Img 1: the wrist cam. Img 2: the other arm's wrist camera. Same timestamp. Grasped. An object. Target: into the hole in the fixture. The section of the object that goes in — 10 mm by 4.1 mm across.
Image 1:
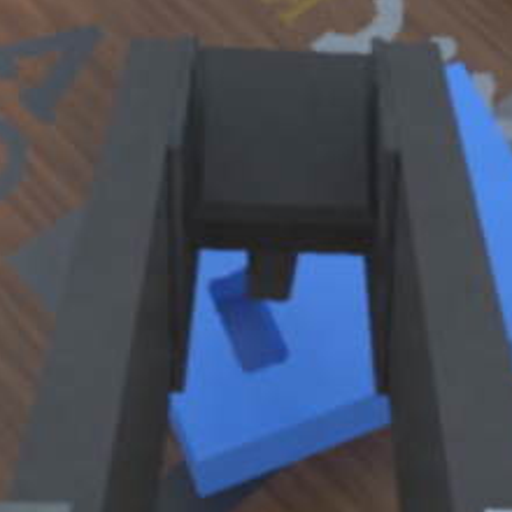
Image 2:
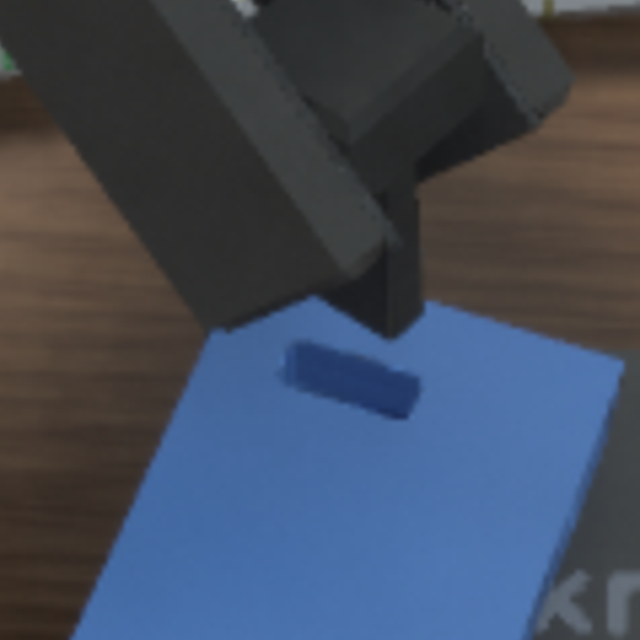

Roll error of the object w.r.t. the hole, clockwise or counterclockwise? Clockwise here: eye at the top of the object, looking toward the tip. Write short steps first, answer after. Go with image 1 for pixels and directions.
Across its tip, its midline runs from (246, 247) to (291, 249)
Matched to the hole, that would run from (248, 256) to (289, 241)
So it's rolled about 23° clockwise
=> Clockwise
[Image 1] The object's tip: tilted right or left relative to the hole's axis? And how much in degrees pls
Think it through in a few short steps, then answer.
Tip at (269, 248)
20 mm back along its center line: (281, 166)
If it were straight, that would be at (268, 133)
The difference has a component of 11.3 px right
At about 12.68 px/mm, that's 11.3 / 12.68 = 0.9 mm
Its top leans asin(0.9 / 20) = 3° that way, so its tip points left
=> Left, 3°
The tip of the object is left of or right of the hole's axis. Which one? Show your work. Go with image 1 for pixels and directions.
Tip at (269, 248), hole at (247, 319)
Gap along the axis ≈ 13.0 mm
Pushed straight in, it lands at (269, 309)
Its miss has a component of 21.8 px right
Scale that way ≈ 10.27 px/mm
Offset = 21.8 / 10.27 = 2.1 mm
=> Right
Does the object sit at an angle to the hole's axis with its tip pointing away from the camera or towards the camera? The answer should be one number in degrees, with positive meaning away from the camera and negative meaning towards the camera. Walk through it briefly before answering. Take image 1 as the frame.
Tip at (269, 248)
20 mm back along its center line: (281, 166)
If it were straight, that would be at (268, 133)
The difference has a component of 32.1 px towards the camera
At about 10.89 px/mm, that's 32.1 / 10.89 = 2.9 mm
Its top leans asin(2.9 / 20) = 8° that way, so its tip points away from the camera
=> 8
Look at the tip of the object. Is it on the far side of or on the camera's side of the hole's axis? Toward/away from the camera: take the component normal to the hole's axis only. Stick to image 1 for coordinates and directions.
Far side
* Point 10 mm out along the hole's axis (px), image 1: (246, 273)
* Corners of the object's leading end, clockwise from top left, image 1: (248, 196), (292, 197), (290, 302), (245, 301)
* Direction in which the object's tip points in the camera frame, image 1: [-0.05, 0.40, 0.92]
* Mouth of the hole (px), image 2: (350, 378)
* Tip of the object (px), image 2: (359, 297)
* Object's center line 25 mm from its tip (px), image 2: (341, 59)
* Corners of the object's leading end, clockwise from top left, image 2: (291, 282), (327, 251), (427, 311), (391, 344)
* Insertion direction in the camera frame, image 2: [-0.01, 0.57, 0.82]
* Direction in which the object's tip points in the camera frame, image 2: [0.13, 0.61, 0.78]
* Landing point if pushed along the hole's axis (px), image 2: (343, 401)
